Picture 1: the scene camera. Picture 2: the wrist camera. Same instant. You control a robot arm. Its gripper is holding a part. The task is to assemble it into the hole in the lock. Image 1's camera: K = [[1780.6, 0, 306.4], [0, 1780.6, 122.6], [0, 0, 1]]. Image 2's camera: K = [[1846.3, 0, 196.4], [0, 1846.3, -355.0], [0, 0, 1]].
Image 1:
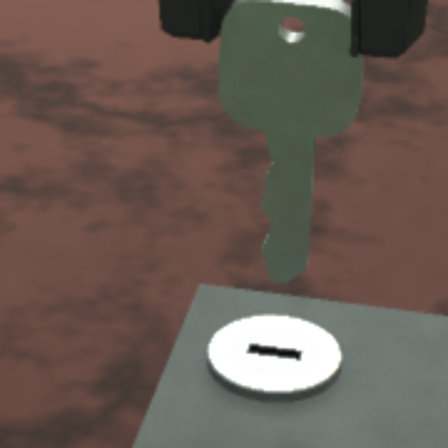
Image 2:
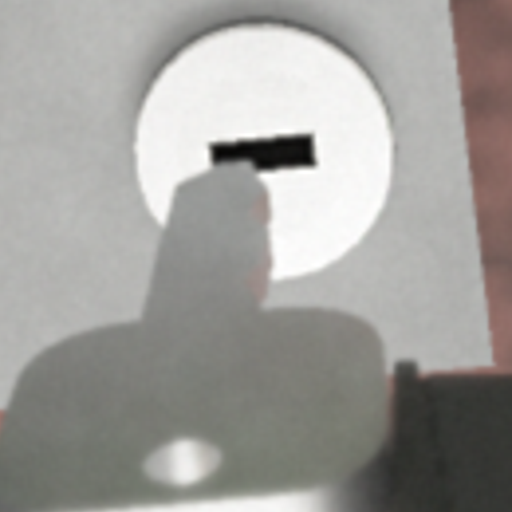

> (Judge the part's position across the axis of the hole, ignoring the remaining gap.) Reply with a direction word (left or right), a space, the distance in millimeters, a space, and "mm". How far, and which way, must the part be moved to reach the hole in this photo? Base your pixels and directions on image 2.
right 1.9 mm
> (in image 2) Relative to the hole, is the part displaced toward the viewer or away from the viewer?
Toward the viewer
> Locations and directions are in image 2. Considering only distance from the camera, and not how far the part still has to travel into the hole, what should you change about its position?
Move it farther from the camera
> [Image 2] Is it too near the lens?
Yes
